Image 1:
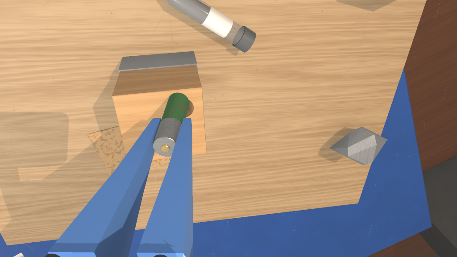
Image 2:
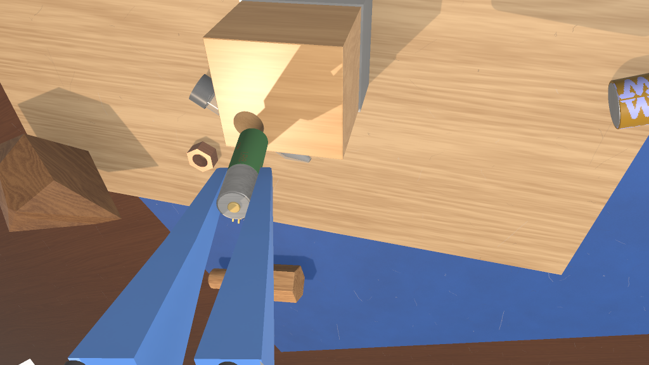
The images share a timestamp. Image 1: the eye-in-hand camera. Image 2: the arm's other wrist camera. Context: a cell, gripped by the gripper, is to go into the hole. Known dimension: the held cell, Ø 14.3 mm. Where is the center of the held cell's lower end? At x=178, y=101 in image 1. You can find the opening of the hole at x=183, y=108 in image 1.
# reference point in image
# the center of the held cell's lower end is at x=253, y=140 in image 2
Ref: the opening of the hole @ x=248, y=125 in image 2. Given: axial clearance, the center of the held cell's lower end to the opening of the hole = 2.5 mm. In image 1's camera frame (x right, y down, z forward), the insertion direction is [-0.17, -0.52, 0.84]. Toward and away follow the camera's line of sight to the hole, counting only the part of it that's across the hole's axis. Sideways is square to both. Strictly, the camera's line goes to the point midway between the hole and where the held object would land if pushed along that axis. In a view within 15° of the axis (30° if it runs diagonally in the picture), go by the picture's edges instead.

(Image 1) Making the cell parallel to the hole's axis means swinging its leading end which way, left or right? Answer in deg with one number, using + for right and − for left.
-12

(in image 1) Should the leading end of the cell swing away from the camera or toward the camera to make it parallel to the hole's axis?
away

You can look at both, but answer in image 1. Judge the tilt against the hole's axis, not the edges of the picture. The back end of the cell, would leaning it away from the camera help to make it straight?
No

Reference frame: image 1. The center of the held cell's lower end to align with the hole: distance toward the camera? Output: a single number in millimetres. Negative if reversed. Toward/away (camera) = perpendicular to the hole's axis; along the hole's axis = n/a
-7.0

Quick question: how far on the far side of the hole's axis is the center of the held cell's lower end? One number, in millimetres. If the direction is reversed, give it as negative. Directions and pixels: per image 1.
-7.0
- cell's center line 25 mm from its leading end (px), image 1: x=172, y=122
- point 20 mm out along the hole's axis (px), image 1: x=184, y=122
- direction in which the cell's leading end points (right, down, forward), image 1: [0.03, -0.59, 0.80]
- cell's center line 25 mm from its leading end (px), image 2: x=244, y=170
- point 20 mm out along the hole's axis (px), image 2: x=233, y=149
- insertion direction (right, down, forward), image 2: [0.22, -0.64, 0.73]
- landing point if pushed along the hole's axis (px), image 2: x=255, y=137
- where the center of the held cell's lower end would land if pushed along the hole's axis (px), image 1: x=178, y=99
